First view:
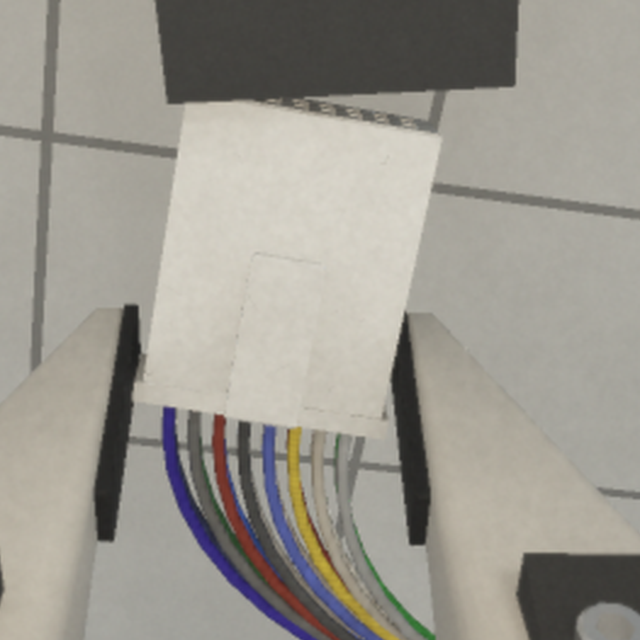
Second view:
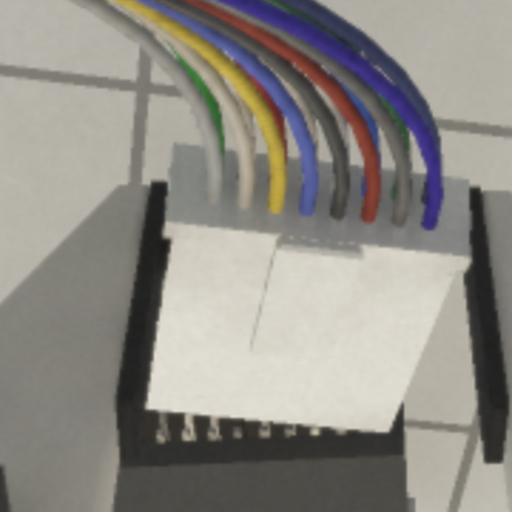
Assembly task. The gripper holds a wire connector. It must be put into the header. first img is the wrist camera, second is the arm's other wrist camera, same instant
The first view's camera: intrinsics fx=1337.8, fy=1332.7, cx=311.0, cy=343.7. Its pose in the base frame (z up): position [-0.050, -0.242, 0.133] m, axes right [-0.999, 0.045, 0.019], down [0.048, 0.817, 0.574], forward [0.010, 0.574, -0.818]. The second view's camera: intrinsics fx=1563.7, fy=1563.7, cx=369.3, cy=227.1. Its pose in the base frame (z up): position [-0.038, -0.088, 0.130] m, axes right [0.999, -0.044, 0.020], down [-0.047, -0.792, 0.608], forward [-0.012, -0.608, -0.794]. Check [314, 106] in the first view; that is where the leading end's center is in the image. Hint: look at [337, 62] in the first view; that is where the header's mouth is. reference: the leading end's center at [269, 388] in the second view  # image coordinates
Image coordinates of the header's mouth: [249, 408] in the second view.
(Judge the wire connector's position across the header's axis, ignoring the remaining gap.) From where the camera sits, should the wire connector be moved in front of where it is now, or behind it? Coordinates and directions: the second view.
behind
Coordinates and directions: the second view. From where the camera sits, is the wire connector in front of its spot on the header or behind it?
in front
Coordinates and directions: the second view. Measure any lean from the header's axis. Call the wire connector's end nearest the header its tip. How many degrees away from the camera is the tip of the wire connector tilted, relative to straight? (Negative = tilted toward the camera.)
17.6°
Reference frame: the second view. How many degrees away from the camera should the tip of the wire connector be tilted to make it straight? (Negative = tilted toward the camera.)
-17.6°
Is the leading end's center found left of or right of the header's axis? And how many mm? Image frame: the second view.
Right, 2 mm
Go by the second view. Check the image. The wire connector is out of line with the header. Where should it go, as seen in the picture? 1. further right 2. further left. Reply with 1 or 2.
2
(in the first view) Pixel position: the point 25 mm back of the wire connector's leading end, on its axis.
[267, 359]
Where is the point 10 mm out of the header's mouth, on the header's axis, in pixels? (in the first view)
[341, 160]
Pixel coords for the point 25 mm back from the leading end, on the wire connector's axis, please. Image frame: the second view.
[312, 235]
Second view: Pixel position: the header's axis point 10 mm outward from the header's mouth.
[239, 331]
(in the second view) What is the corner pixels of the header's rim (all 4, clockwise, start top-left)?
[132, 385], [369, 374], [370, 432], [124, 443]
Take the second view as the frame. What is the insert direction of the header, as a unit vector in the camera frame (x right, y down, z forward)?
[0.04, 0.79, 0.61]
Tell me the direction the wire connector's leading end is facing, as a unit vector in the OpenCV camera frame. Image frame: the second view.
[-0.19, 0.59, 0.79]
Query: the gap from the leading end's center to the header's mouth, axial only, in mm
4 mm
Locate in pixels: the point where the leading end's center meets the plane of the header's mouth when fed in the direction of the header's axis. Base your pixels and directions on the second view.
[272, 415]
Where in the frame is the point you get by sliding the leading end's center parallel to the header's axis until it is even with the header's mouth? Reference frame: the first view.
[312, 68]
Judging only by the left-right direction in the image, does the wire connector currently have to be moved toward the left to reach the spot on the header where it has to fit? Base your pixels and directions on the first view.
No
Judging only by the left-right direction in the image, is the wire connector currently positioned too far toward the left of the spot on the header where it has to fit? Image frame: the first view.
Yes
